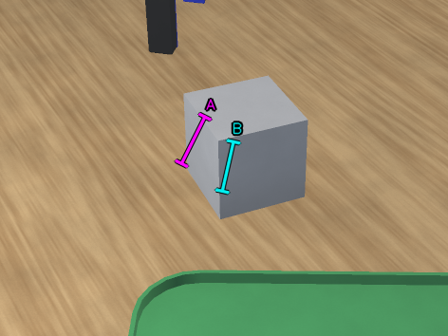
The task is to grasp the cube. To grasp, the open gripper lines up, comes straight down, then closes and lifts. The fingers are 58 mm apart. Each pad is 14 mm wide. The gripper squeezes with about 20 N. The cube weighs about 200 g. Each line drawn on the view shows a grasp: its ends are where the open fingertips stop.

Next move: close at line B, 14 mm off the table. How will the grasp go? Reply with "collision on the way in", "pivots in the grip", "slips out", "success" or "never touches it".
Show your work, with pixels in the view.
Open fingertips: (222, 191) and (233, 141)
Way in: a finger hits the cube at (231, 131).
Answer: collision on the way in
